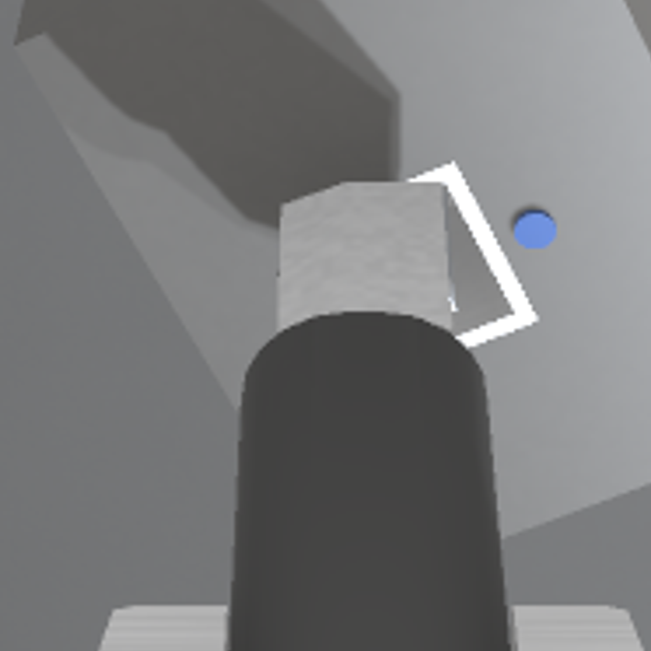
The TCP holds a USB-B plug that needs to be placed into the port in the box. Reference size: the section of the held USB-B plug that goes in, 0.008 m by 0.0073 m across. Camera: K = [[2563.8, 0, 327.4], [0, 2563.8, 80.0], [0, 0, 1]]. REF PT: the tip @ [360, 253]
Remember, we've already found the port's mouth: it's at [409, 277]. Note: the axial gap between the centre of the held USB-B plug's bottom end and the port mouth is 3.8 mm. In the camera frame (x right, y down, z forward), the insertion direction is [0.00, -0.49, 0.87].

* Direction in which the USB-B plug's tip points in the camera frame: [0.00, -0.49, 0.87]
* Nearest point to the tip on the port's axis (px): [411, 321]
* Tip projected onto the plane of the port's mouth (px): [359, 210]

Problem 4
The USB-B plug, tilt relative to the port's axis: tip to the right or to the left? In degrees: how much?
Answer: 0°

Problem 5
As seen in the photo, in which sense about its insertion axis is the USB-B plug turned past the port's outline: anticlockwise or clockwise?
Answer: clockwise

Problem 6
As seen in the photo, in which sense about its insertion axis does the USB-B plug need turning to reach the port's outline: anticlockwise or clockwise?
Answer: anticlockwise

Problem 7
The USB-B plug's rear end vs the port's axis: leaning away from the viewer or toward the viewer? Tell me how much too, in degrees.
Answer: 0°

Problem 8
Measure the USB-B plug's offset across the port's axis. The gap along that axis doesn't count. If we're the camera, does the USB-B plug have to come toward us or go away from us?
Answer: away from us
